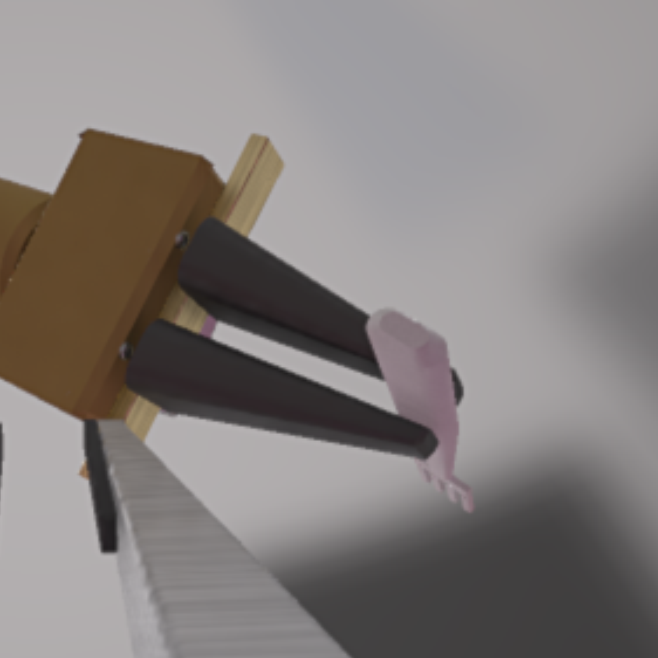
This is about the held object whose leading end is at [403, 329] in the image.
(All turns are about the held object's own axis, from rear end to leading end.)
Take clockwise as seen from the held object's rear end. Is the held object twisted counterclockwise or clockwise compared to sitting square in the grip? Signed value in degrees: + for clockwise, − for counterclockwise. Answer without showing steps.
-12
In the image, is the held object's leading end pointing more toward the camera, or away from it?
Toward
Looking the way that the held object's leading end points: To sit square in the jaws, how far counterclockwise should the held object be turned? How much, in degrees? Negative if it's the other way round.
-12
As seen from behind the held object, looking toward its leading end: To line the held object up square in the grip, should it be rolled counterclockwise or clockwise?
Clockwise
